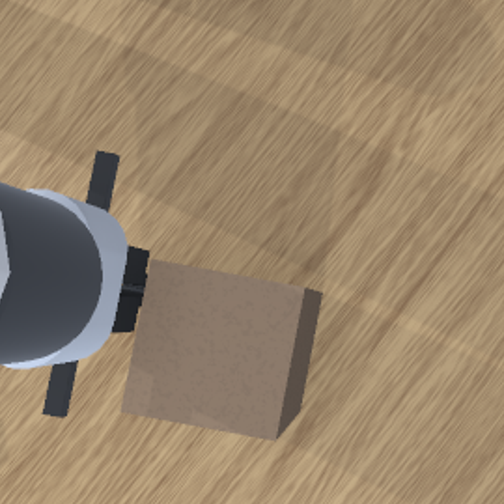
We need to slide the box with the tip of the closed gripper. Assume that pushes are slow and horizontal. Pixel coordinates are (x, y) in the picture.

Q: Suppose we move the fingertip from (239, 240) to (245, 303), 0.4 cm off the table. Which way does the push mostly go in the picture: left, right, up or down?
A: down

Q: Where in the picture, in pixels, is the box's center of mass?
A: (234, 344)

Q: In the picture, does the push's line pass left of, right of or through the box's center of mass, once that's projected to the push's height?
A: Through it

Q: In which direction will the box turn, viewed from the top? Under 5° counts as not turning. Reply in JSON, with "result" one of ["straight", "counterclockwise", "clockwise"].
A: {"result": "straight"}
